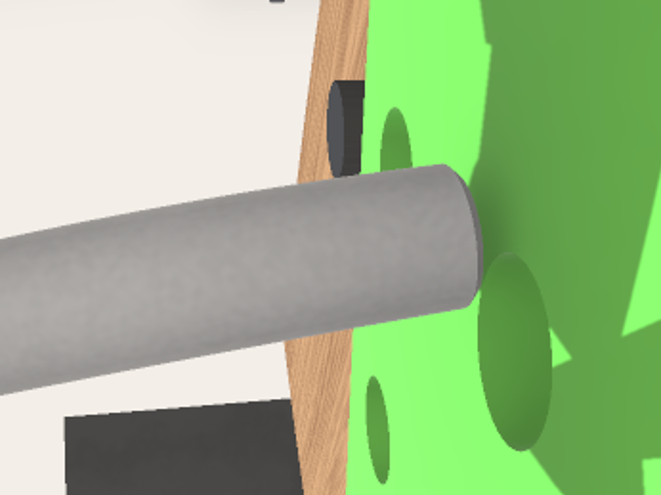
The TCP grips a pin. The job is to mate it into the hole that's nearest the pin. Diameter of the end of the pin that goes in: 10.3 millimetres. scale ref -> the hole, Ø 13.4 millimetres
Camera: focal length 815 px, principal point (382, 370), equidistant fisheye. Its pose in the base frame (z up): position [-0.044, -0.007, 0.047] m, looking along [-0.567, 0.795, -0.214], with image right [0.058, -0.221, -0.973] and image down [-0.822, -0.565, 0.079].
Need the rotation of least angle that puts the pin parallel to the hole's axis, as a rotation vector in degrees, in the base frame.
[-2, 6, 0]

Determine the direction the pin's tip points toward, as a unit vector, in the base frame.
[0.10, 0.04, -0.99]

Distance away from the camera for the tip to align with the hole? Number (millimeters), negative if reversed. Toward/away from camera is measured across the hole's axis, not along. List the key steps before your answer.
Tip at (460, 235), hole at (510, 352)
Gap along the axis ≈ 1.9 mm
Pushed straight in, it lands at (486, 234)
Its miss has a component of 17.6 px farther from the camera
Scale that way ≈ 5.16 px/mm
Offset = 17.6 / 5.16 = 3.4 mm
=> -3.4

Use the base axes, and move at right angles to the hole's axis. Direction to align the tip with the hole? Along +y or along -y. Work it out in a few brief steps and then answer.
Move down in the image ≈ 8.2 mm, along [-0.86, -0.50, 0.00]
Move farther from the camera ≈ -3.4 mm, along [-0.50, 0.86, 0.00]
y: 8.2 × -0.5 + -3.4 × 0.86 = -7.0 mm
=> -y

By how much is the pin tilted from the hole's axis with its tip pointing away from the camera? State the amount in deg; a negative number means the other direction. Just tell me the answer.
-1

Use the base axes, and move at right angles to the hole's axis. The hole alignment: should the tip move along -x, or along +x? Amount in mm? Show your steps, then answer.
Move down in the image ≈ 8.2 mm, along [-0.86, -0.50, 0.00]
Move farther from the camera ≈ -3.4 mm, along [-0.50, 0.86, 0.00]
x: 8.2 × -0.86 + -3.4 × -0.5 = -5.4 mm
=> -x, 5.4 mm

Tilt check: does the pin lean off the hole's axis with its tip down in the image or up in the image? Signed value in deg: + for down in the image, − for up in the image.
-6

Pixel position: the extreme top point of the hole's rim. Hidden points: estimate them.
(505, 252)

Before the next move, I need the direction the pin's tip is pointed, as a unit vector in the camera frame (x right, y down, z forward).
[0.96, -0.19, 0.19]

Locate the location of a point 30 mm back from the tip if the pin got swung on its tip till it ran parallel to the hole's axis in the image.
(23, 262)

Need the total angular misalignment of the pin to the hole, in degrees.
6°
